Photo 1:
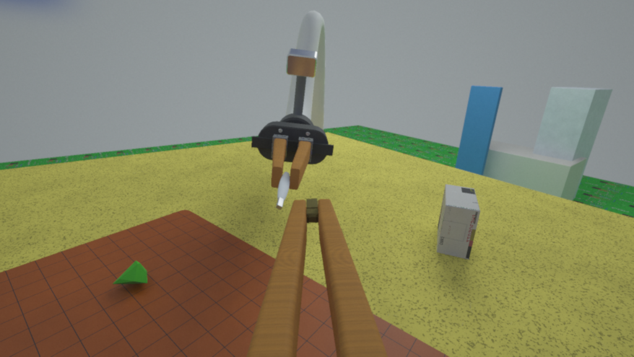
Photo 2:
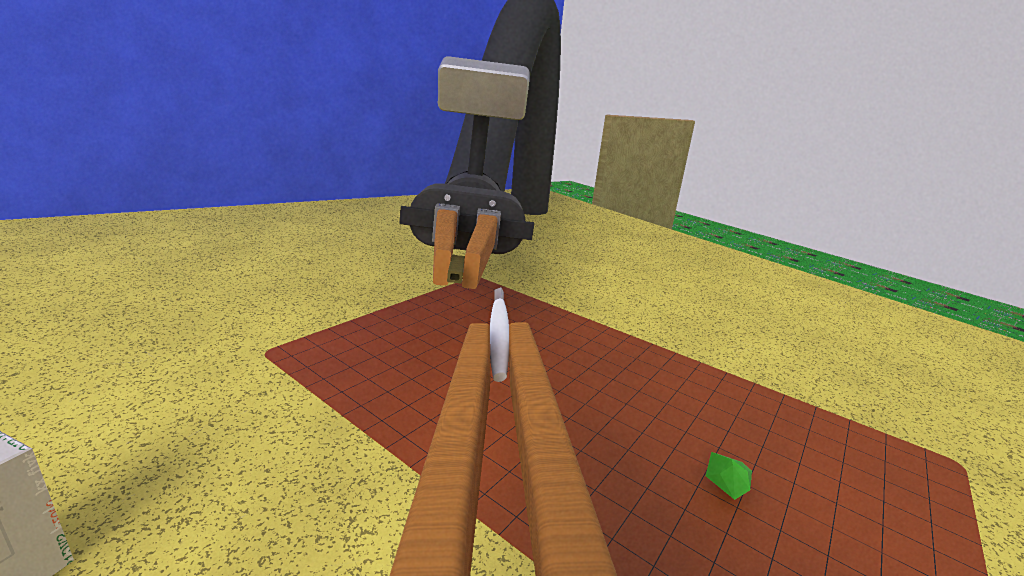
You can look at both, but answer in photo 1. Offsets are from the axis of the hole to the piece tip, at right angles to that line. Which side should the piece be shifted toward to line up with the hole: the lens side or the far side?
the lens side

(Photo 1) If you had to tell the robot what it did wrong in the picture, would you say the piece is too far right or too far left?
I'd say it's too far left.

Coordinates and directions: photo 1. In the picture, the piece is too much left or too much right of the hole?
Too much left

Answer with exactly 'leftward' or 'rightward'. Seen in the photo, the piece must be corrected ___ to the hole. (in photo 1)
rightward
